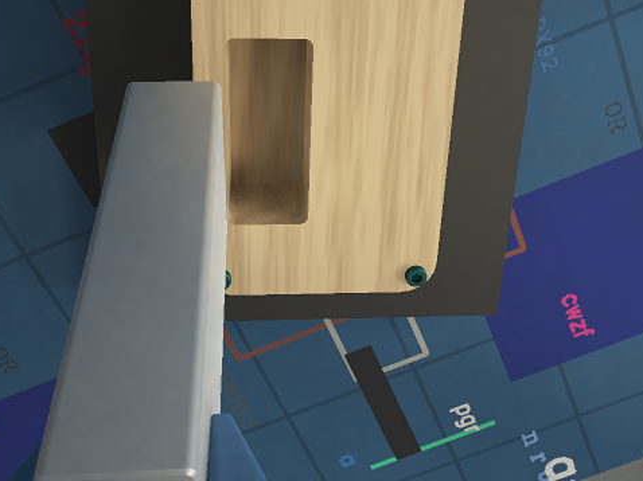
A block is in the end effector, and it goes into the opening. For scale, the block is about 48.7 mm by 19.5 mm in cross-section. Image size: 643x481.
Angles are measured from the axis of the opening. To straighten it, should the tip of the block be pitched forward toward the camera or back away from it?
The tip should be pitched back away from the camera.

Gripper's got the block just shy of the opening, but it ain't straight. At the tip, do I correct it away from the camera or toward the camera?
Away

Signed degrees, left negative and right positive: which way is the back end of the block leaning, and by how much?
+3°

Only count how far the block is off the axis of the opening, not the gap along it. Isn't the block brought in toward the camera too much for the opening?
No

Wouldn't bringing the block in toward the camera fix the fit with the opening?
Yes
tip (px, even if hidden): (182, 162)
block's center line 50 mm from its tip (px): (157, 369)
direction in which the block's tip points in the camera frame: [-0.07, -0.62, 0.79]
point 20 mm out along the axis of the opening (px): (269, 174)
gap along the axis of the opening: 8.9 mm
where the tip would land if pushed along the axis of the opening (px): (186, 146)
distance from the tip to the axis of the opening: 20.3 mm
